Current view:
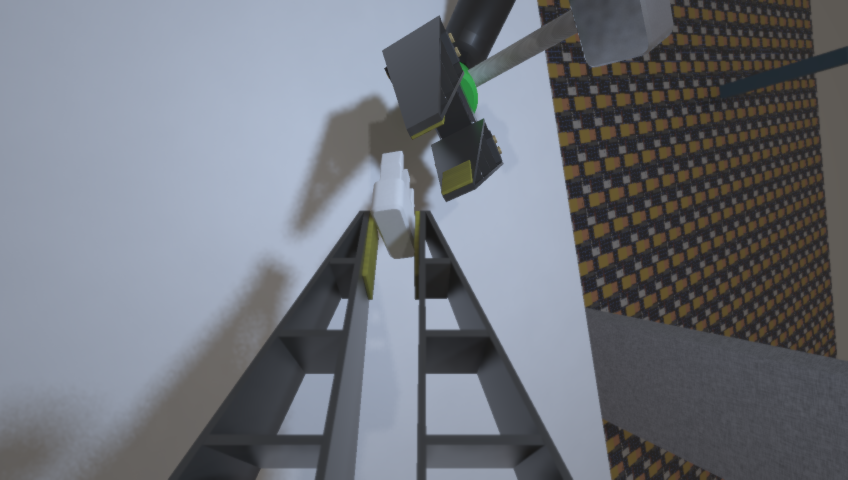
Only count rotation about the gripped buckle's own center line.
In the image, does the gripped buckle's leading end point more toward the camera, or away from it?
Away
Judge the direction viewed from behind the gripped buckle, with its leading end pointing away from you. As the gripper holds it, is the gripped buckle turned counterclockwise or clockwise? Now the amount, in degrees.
11° counterclockwise
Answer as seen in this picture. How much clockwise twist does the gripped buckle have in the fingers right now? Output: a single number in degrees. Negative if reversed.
-11
